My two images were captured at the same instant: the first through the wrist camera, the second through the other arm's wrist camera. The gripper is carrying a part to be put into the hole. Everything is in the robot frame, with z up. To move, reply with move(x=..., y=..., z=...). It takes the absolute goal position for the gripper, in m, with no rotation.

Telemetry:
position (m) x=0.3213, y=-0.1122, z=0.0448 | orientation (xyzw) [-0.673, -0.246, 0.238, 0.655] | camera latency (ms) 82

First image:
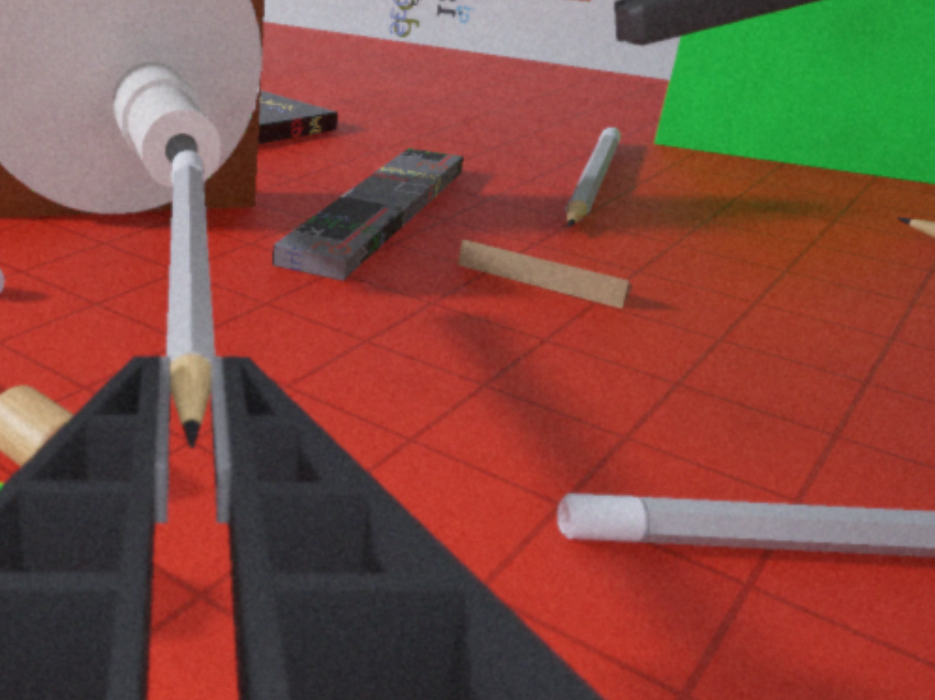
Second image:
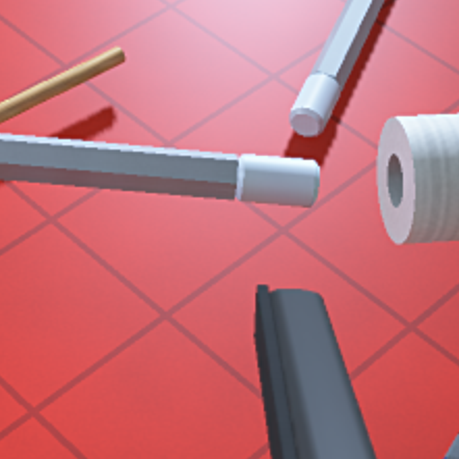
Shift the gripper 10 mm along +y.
move(x=0.3213, y=-0.1022, z=0.0448)
